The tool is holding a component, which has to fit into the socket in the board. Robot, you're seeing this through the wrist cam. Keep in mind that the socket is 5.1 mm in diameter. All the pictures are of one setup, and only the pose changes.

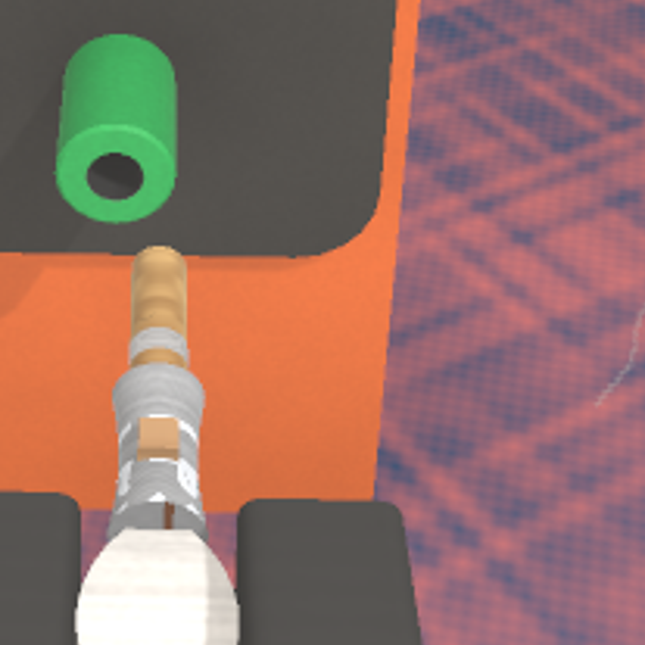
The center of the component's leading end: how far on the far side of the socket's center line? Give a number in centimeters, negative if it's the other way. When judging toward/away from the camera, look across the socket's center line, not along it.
-0.2

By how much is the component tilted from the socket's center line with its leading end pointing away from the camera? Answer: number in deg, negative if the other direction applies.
-3

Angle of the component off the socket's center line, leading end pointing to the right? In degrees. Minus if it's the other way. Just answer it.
0
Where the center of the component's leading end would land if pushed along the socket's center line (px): (160, 160)
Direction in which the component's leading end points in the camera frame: [0.04, -0.54, 0.84]

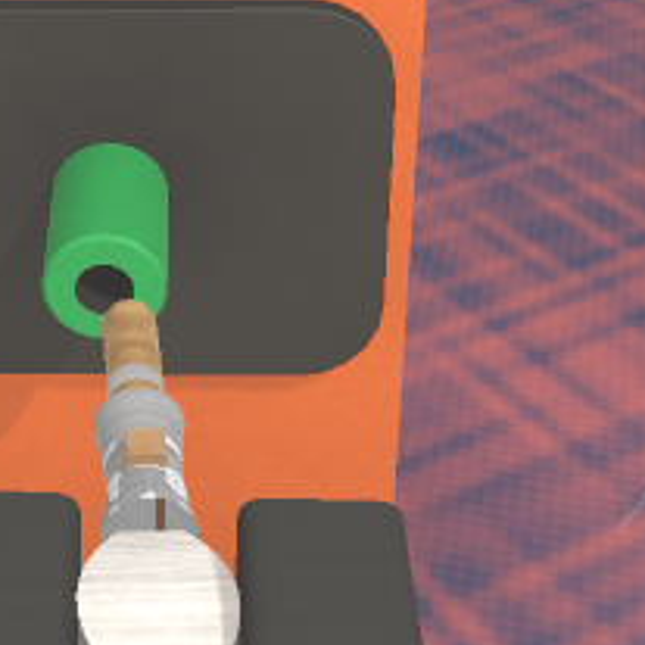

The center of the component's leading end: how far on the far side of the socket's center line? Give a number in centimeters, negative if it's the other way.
-0.1

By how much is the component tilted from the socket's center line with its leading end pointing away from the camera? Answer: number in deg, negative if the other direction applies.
4

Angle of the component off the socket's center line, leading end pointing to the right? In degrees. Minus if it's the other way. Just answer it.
-4
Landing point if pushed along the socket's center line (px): (130, 283)
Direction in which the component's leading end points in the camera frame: [-0.02, -0.38, 0.93]

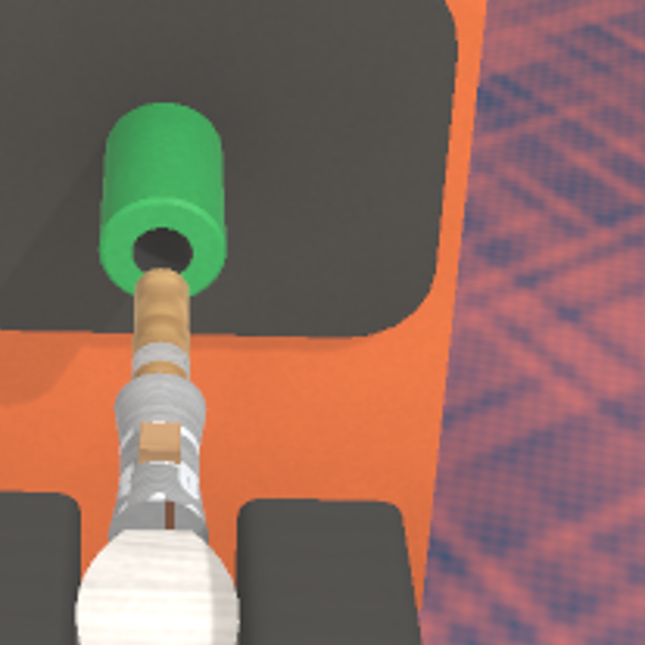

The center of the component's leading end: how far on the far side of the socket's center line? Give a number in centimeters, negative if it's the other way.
0.0

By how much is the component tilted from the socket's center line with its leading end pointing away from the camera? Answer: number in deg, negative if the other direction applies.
0

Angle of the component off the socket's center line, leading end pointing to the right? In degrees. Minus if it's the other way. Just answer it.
0
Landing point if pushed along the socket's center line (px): (162, 253)
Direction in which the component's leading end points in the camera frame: [0.05, -0.47, 0.88]

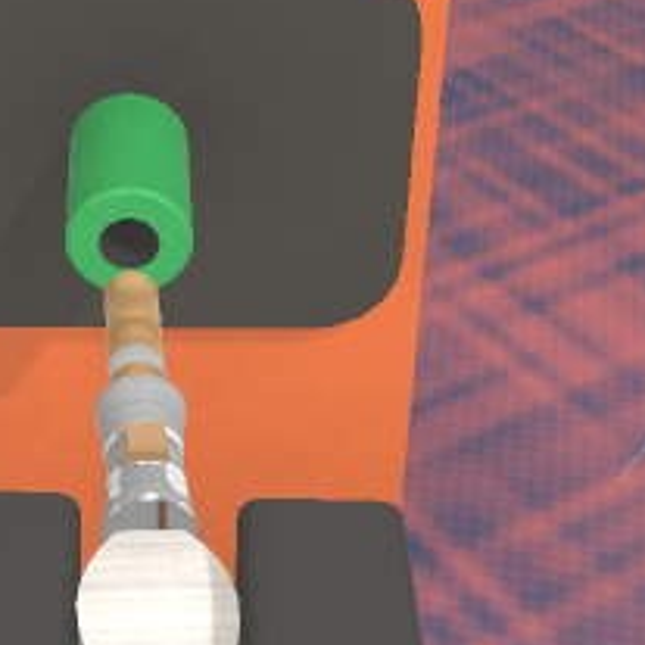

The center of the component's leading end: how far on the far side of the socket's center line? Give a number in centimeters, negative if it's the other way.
0.2

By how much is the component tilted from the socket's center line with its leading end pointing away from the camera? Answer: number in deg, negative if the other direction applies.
0

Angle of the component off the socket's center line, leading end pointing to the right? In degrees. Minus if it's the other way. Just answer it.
-3
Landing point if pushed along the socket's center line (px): (130, 259)
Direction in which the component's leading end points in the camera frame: [-0.02, -0.46, 0.89]

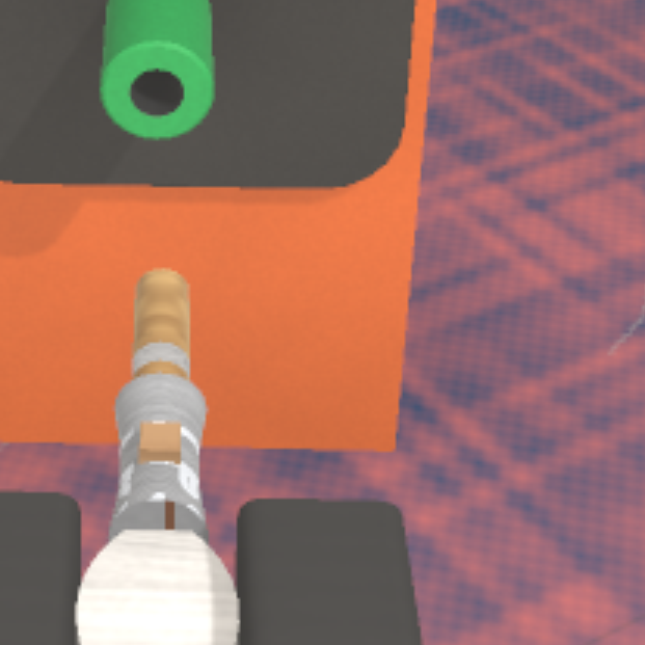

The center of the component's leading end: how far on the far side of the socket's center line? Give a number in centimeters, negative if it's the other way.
0.3

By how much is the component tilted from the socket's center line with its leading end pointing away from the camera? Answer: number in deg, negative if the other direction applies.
0

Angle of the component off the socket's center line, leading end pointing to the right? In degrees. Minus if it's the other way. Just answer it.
0
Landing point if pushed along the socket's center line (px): (164, 117)
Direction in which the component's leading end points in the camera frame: [0.05, -0.47, 0.88]
